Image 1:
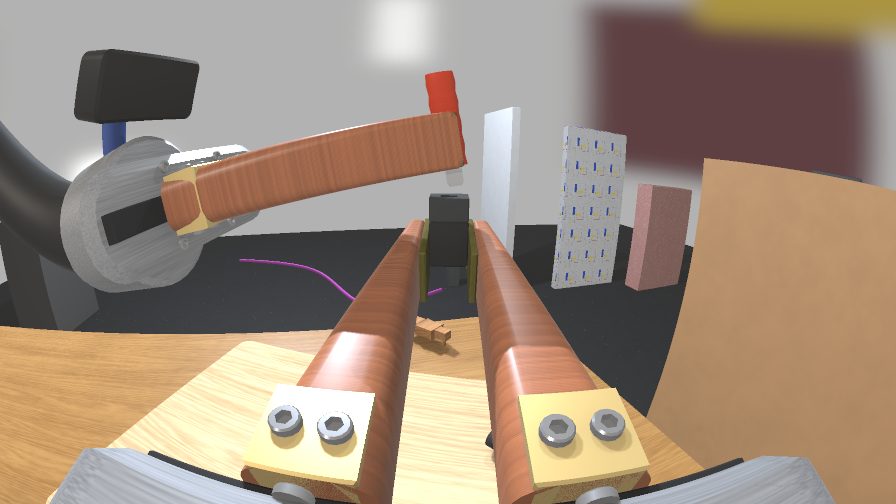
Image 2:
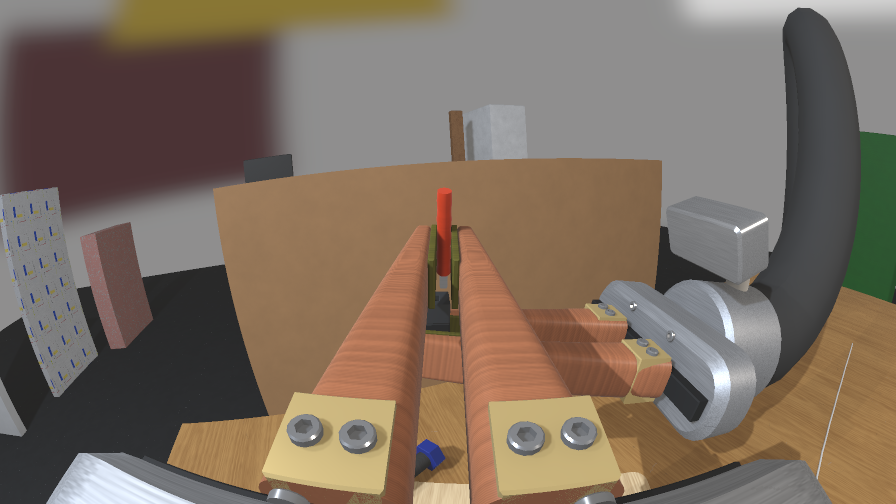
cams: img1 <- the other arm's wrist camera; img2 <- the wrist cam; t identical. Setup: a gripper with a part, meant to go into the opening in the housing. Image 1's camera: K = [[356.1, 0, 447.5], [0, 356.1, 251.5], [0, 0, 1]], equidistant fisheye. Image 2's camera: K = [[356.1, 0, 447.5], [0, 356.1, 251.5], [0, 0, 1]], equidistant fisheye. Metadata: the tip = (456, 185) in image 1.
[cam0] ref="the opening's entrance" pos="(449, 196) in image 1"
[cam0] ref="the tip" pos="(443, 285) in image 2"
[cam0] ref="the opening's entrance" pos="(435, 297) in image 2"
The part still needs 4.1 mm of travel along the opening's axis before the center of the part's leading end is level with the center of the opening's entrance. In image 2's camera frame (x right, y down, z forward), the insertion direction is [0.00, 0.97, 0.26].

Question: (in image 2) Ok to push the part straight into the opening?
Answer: Not yet. Swing the part's back end 9° farther from the camera, pivoting on its tip. Shift the part 3 mm left and 2 mm closer to the camera. Then slide it straight in.
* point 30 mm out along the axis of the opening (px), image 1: (450, 107)
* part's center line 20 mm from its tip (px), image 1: (447, 125)
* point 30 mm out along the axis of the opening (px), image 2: (434, 220)
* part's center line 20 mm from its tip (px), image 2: (443, 237)
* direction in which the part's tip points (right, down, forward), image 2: [-0.02, 0.91, 0.41]
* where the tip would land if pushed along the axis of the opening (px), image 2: (443, 295)
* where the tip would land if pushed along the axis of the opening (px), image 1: (455, 197)
